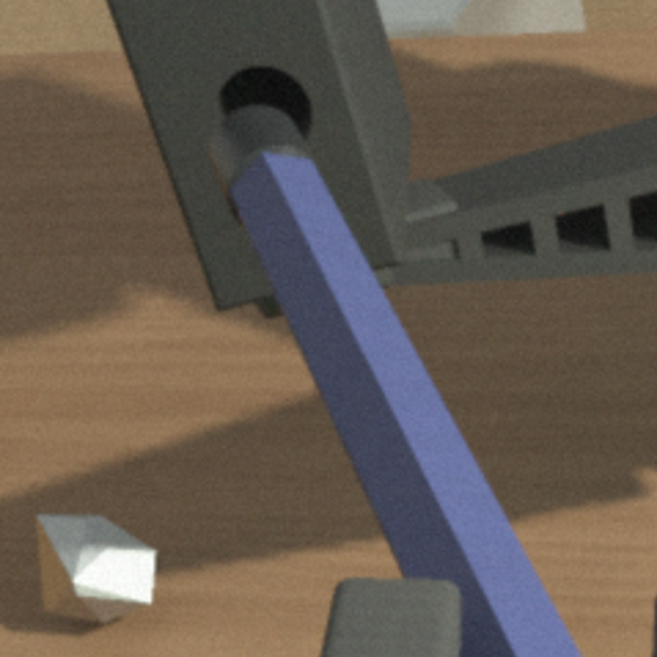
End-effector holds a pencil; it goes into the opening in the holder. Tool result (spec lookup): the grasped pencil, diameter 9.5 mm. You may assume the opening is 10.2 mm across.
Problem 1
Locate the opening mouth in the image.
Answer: (263, 114)
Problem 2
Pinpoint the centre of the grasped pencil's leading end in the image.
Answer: (254, 148)
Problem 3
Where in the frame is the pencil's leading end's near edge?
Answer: (263, 112)
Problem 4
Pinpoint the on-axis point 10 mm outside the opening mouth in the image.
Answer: (256, 143)
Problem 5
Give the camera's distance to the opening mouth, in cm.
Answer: 23.9 cm
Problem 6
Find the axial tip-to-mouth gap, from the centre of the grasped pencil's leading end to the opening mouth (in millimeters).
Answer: 11.7 mm
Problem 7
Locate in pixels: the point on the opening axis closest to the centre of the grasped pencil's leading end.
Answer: (255, 148)
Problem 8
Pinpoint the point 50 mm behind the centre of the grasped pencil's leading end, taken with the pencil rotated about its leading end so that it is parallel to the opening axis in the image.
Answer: (208, 335)
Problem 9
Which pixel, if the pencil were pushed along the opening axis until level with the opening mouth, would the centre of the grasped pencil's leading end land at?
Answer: (262, 114)
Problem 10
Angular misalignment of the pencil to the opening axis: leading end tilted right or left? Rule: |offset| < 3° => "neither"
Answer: Left
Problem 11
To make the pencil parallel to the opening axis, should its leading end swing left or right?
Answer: Right
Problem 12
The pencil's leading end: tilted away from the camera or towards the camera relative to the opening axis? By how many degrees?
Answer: 0°
